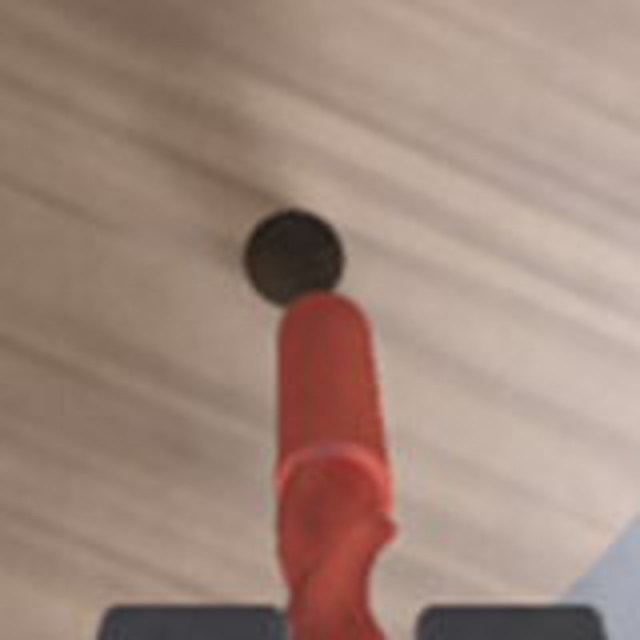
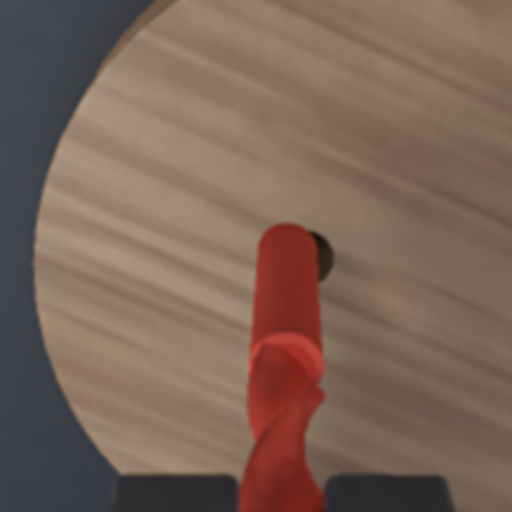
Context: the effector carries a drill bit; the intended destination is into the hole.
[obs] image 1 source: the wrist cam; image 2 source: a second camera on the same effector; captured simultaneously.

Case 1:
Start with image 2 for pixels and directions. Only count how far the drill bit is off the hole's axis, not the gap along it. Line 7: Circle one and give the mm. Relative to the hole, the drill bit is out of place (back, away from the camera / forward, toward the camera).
Forward, toward the camera, 5 mm
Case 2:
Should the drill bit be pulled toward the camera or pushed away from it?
pushed
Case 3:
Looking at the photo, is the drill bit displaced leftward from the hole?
Yes
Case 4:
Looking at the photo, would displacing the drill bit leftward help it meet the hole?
No
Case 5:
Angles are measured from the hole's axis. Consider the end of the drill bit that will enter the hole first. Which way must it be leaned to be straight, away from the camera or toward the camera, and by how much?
Toward the camera, 2°
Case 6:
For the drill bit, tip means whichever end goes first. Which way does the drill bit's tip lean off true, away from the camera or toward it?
Away
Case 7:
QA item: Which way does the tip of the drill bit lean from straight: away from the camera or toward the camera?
The tip leans 2° away from the camera.
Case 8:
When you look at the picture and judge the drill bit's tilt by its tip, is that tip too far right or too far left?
The tip is too far right.
